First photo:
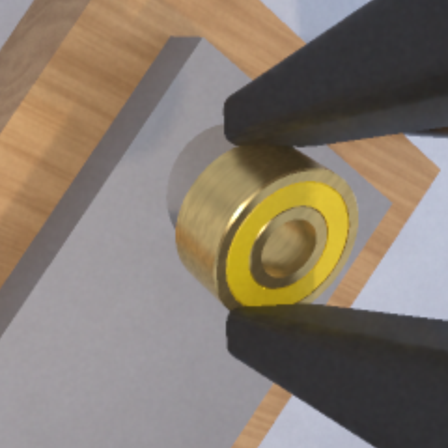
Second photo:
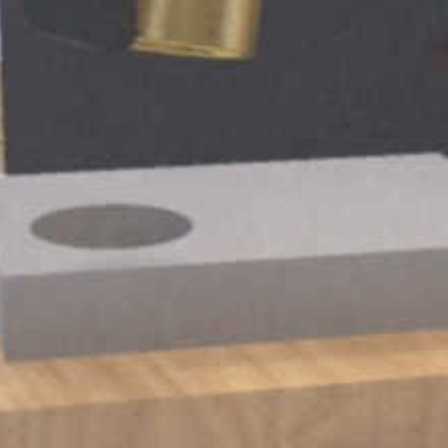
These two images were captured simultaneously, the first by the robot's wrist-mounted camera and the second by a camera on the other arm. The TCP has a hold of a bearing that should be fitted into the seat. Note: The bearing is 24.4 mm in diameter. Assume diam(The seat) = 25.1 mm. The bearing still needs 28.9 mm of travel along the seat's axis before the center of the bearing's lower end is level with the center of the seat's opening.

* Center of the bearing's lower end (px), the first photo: (246, 215)
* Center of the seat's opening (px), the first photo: (227, 190)
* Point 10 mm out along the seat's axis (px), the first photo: (256, 200)
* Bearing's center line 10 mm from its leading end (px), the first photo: (285, 246)
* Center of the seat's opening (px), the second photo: (111, 225)
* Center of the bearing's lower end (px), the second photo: (167, 47)
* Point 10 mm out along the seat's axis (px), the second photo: (110, 161)
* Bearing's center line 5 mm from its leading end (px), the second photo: (171, 11)
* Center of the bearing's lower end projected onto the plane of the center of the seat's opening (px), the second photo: (168, 245)
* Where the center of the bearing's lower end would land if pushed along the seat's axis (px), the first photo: (161, 183)
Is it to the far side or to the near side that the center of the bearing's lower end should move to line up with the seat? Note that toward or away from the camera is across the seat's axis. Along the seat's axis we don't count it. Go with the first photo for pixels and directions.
Far side
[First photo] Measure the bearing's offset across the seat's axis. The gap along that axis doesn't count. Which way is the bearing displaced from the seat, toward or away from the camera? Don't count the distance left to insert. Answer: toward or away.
toward
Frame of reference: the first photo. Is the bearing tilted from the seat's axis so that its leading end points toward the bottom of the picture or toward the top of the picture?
Up
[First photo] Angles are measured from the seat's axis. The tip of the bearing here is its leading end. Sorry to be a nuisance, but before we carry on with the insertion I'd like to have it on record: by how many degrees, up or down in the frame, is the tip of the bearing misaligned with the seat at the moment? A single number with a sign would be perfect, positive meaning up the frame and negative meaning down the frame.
+12.2°
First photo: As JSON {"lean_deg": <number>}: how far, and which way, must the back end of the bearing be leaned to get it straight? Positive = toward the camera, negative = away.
{"lean_deg": 8.9}
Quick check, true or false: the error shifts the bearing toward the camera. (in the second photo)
True
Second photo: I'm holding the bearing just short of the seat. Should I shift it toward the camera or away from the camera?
I should shift it away from the camera.
